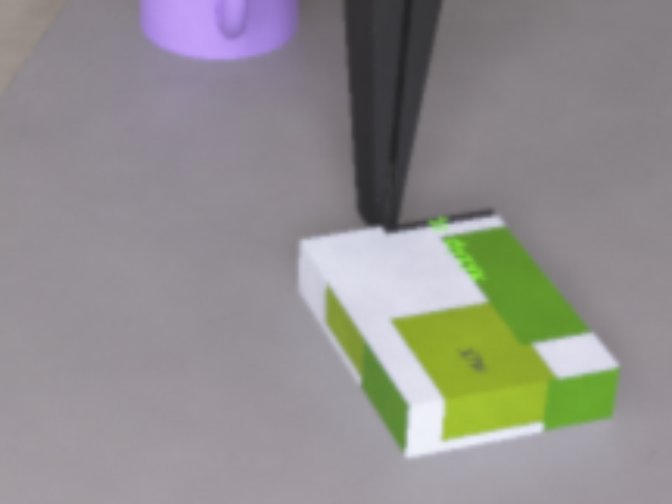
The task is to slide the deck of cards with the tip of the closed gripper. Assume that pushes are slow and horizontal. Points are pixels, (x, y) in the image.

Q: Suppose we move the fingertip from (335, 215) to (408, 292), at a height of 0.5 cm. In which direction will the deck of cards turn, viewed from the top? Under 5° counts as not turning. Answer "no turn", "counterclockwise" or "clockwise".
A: no turn
